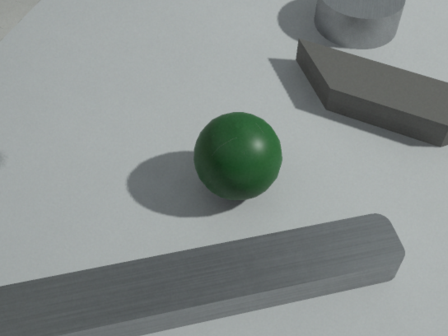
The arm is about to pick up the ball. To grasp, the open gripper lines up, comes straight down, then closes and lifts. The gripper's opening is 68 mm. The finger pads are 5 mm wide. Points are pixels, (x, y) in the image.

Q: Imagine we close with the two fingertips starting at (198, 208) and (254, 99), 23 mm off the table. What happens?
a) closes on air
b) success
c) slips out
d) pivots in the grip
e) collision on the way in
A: b
